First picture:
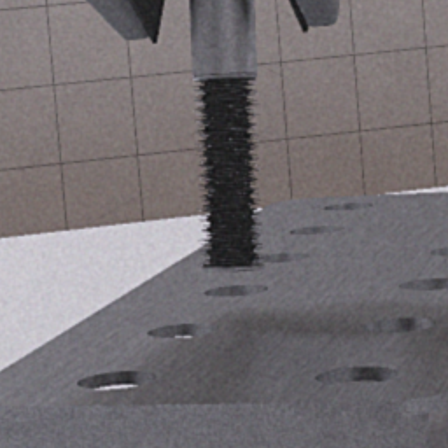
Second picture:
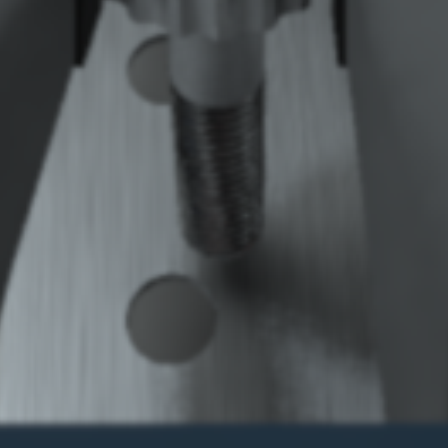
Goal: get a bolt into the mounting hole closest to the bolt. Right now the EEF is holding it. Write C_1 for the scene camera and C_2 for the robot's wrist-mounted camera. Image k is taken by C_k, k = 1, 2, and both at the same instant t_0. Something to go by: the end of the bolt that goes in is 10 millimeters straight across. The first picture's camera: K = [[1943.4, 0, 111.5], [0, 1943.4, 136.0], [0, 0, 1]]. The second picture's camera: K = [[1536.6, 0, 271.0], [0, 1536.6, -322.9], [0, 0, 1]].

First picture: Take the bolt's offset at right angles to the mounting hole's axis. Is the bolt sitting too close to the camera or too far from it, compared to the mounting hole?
Too far
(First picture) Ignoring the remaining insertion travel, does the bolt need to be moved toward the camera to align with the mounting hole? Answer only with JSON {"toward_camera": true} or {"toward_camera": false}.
{"toward_camera": true}
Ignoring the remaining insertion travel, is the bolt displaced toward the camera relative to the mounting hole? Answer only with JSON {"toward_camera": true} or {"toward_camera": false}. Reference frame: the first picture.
{"toward_camera": false}
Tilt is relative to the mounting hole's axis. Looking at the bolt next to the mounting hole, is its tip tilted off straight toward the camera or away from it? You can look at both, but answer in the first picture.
Its tip is tilted off toward the camera.
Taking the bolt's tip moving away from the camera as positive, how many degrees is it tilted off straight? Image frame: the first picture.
-6°
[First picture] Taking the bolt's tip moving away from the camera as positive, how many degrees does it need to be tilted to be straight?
6°
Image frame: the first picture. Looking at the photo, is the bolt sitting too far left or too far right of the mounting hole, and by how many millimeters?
Too far right, 8.0 mm
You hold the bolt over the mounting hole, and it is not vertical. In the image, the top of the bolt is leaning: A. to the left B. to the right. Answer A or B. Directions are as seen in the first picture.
B
